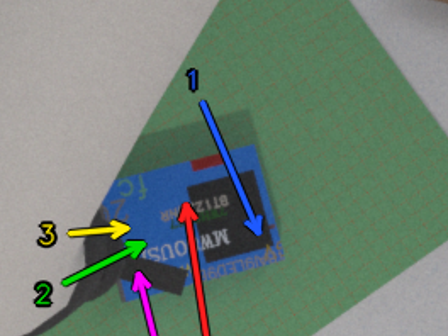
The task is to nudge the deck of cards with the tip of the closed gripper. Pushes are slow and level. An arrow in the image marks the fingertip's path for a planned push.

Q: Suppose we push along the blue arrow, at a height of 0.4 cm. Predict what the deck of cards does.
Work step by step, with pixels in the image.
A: The push goes from (202, 103) to (258, 232).
In the image, it goes mostly down.
The center of mass is at (188, 222).
The push's line passes right of the center of mass.
Pushing down, right of the center of mass, turns it clockwise.
Answer: It slides, and turns clockwise by about 50° (seen from above).
